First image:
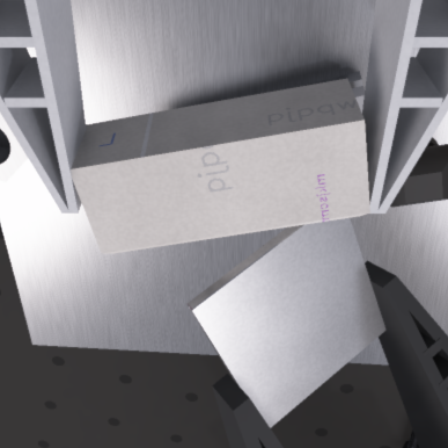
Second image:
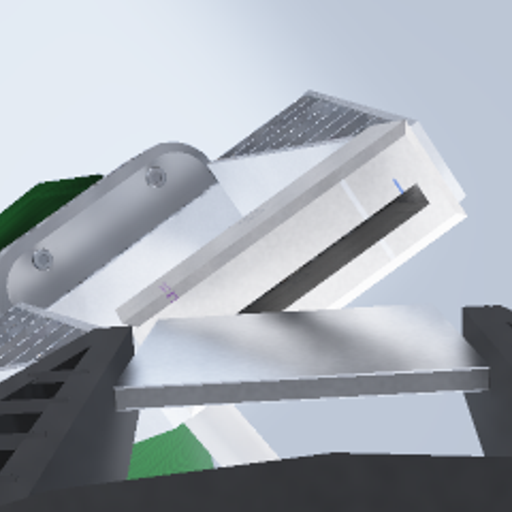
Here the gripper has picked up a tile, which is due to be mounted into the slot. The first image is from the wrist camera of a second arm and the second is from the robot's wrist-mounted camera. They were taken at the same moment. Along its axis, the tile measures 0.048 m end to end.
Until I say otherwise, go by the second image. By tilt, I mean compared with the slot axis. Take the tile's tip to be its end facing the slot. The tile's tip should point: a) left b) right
a
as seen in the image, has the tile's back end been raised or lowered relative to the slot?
it's been lowered.
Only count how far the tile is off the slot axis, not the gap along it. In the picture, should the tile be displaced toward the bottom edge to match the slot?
No
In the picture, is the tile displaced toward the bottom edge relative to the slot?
Yes
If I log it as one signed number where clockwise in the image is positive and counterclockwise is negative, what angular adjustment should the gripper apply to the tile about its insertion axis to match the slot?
-31°
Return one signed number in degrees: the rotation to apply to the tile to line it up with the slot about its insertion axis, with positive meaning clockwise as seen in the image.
-31
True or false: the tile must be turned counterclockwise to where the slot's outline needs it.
True
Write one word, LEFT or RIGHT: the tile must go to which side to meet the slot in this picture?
RIGHT
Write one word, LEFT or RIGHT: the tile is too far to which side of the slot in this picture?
LEFT
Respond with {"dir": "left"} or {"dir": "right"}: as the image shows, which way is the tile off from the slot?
{"dir": "left"}
